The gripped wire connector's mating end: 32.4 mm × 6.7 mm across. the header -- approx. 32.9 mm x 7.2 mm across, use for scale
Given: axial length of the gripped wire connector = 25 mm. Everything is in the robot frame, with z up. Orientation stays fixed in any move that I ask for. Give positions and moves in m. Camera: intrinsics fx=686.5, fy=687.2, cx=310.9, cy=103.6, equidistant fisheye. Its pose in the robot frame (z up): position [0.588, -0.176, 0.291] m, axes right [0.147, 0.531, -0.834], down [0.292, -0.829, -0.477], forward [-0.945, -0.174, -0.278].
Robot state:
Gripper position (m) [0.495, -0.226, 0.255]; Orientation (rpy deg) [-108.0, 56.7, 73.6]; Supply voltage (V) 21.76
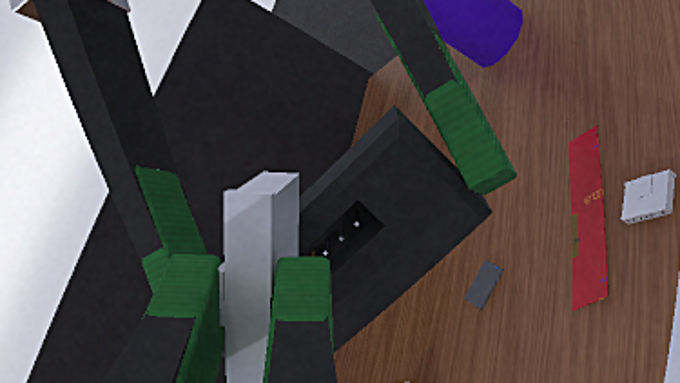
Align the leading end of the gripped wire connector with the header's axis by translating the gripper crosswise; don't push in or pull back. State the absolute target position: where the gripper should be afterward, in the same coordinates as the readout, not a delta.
[0.497, -0.226, 0.249]
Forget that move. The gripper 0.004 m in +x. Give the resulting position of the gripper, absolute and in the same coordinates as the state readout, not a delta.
[0.499, -0.226, 0.255]
